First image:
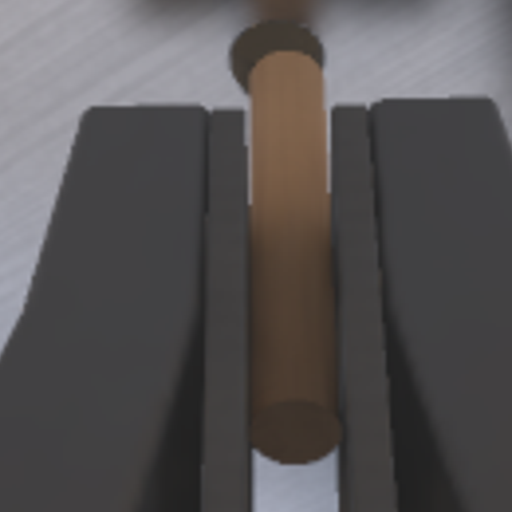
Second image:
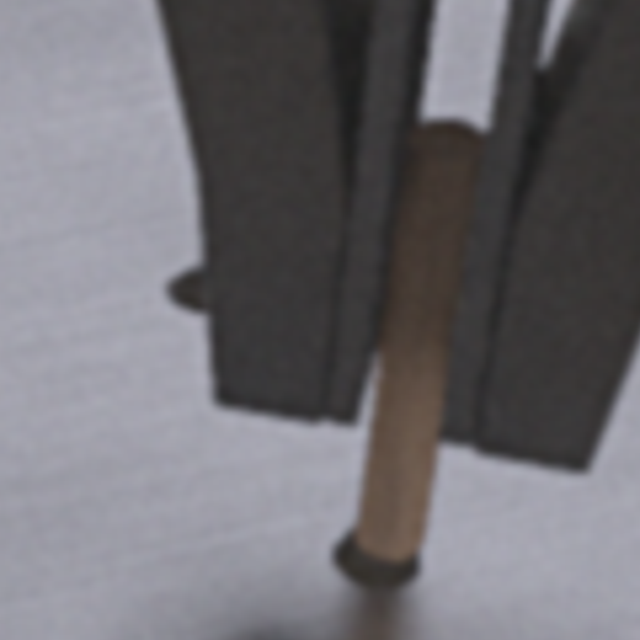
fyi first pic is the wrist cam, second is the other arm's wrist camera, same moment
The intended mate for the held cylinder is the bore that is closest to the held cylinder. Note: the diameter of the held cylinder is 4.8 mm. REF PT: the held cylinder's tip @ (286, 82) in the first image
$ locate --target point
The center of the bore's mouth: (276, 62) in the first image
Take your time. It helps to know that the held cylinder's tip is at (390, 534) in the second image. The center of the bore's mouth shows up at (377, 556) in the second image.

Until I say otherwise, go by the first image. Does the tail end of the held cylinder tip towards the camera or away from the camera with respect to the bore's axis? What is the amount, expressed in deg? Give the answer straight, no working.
0°
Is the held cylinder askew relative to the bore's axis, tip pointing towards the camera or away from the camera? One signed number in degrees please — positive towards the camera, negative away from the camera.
0
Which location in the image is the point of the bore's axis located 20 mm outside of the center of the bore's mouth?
(279, 258)
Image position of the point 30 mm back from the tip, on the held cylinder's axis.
(294, 404)
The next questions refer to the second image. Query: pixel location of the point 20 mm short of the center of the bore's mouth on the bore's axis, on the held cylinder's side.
(409, 329)
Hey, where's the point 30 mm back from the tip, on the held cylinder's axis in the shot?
(444, 169)
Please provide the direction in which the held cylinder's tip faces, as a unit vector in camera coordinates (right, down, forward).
[0.02, 0.77, 0.64]
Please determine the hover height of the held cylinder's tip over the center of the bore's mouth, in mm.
2.3 mm
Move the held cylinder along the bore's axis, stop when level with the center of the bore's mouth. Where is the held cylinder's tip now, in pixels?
(386, 558)
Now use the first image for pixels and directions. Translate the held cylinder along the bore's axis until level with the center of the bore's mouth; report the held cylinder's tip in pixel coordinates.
(286, 62)
